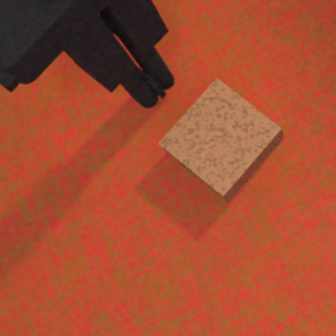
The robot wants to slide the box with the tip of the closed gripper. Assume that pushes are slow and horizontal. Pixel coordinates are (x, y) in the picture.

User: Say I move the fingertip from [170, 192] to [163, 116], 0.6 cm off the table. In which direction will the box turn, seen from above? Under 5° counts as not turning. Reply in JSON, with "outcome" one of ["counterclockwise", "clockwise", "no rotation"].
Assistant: {"outcome": "clockwise"}
